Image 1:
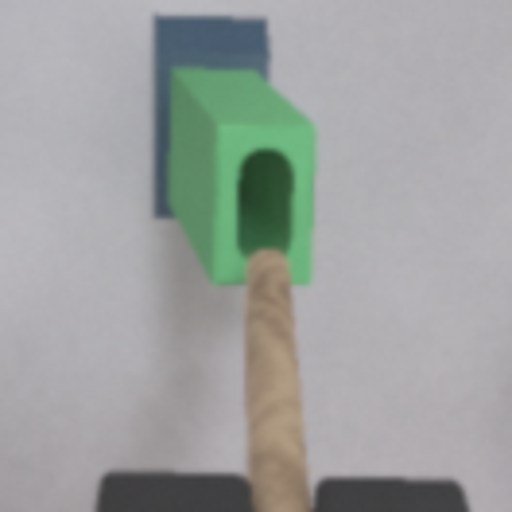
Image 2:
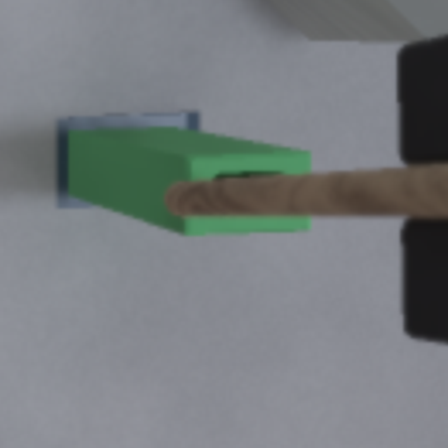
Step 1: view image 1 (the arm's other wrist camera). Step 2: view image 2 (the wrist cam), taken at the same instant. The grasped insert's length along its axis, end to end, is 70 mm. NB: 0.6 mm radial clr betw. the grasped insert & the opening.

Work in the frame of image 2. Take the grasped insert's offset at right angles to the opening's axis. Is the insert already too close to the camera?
Yes
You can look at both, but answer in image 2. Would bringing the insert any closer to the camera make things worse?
Yes
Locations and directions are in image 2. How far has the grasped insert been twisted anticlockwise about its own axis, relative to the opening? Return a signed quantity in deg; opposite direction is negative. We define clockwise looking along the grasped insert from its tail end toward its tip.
0.0
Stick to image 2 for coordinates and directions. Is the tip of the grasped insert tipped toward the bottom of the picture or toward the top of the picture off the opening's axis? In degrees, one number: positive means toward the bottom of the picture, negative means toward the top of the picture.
5.1
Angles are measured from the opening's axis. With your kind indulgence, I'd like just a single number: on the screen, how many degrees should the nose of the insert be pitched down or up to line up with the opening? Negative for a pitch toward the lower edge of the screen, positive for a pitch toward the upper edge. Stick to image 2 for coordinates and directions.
+5.1°
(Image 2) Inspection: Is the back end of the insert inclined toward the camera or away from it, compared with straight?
The back end is inclined 6.2° toward the camera.
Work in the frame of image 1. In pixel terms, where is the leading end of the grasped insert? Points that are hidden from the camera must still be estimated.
(266, 299)
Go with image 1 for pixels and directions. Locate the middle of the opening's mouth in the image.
(265, 206)
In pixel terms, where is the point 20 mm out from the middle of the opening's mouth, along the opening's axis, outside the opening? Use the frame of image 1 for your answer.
(300, 252)
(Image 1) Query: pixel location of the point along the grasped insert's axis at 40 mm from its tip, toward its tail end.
(275, 477)
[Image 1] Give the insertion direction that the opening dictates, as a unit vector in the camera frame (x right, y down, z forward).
[-0.18, -0.20, 0.96]
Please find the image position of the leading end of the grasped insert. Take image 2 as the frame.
(206, 198)
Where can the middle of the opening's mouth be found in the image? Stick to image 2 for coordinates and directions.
(249, 194)
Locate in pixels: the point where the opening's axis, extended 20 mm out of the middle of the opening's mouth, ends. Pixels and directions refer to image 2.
(334, 215)
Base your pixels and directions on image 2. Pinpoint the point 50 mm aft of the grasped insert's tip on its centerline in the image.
(405, 191)
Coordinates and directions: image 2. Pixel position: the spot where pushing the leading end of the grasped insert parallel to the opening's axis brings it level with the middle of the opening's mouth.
(187, 192)
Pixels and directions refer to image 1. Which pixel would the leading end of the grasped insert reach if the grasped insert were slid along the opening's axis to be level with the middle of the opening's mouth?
(258, 286)
